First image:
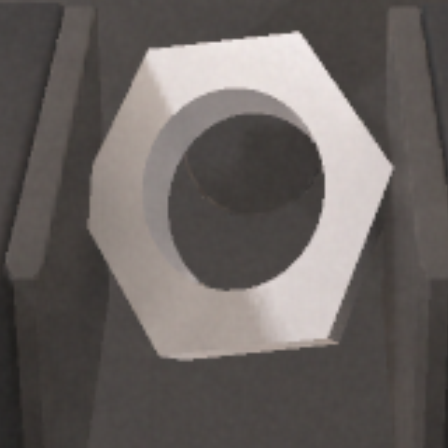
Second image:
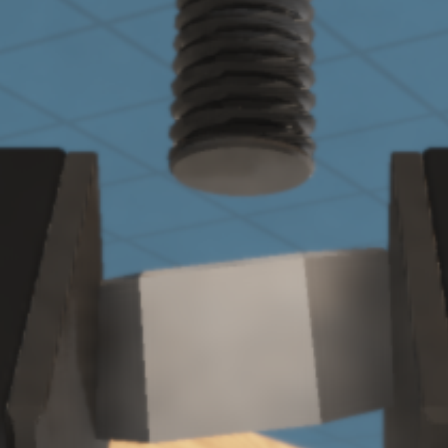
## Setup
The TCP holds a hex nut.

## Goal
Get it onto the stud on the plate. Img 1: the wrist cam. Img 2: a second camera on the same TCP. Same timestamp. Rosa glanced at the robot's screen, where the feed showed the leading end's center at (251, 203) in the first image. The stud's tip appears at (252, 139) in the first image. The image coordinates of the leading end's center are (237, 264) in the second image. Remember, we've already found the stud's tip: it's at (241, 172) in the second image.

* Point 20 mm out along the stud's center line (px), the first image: (245, 184)
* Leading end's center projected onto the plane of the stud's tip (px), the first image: (253, 187)
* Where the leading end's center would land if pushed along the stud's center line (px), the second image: (239, 156)

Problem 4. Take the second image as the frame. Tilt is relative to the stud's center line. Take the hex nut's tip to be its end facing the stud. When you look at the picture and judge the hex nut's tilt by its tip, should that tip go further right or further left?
The tip should go further right.

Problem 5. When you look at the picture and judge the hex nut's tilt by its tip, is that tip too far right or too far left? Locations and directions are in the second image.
The tip is too far left.
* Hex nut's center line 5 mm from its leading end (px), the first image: (241, 193)
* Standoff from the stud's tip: 6.6 mm

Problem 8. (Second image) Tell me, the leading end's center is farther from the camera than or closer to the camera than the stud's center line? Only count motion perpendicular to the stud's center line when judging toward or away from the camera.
Closer

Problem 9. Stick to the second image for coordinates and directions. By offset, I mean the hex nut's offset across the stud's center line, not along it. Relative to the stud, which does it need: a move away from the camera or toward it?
away
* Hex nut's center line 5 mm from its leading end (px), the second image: (245, 355)

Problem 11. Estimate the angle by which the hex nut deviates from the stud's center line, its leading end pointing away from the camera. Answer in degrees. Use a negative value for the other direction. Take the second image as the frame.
-15

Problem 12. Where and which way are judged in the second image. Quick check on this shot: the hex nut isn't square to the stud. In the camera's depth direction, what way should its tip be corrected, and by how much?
Away from the camera, 15°
